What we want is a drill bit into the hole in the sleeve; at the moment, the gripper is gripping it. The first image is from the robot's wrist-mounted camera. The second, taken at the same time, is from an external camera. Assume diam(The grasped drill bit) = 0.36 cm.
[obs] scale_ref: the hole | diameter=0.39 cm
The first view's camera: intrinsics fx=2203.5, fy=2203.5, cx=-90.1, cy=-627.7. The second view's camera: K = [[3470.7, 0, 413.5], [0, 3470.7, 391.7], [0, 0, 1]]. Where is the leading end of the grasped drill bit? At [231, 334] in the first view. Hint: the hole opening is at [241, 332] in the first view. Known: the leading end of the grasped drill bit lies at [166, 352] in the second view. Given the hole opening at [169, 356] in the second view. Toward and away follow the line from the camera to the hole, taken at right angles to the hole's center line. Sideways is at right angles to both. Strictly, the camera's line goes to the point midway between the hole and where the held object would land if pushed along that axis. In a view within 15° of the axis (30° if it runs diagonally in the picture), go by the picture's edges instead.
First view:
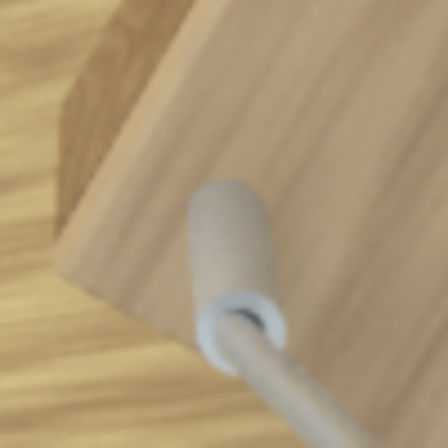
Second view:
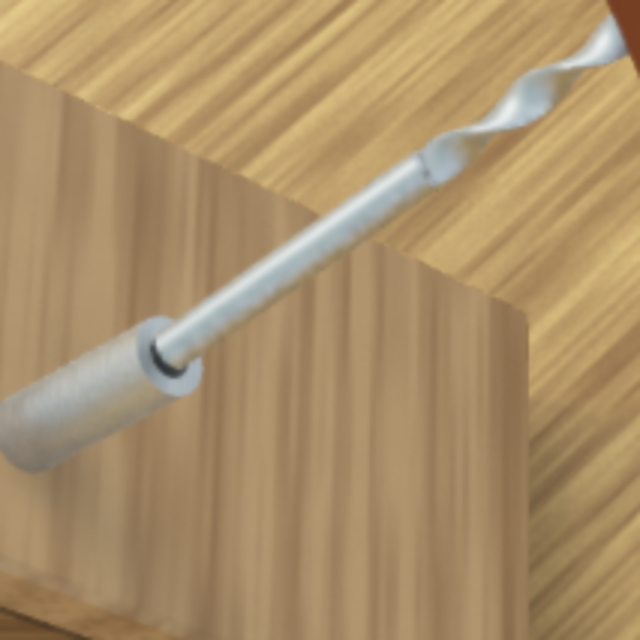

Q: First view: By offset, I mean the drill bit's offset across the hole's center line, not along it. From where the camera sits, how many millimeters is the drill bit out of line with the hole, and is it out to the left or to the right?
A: 0.7 mm, to the left

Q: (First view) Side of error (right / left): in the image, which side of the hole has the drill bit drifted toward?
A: Left

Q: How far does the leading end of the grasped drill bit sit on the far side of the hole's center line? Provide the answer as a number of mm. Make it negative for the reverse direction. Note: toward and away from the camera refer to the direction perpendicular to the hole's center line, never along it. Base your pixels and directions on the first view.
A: -0.2

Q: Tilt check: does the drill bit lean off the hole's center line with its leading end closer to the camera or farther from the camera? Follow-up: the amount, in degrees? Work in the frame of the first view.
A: Farther, 8°

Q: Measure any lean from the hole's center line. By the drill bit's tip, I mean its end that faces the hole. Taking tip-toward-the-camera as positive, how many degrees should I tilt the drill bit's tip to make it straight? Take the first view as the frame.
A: 8 degrees

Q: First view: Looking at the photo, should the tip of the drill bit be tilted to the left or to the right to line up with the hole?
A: To the right.

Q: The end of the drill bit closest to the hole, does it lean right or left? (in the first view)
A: It leans left.
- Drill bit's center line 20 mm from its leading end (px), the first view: [331, 432]
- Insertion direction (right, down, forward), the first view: [0.09, -0.09, 0.99]
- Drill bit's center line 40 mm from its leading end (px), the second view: [553, 80]
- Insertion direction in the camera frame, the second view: [-0.68, 0.34, 0.65]
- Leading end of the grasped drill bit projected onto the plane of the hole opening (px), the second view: [162, 355]
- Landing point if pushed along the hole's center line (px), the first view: [231, 330]

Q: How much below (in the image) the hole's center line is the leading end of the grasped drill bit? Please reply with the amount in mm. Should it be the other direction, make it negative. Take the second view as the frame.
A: -0.3
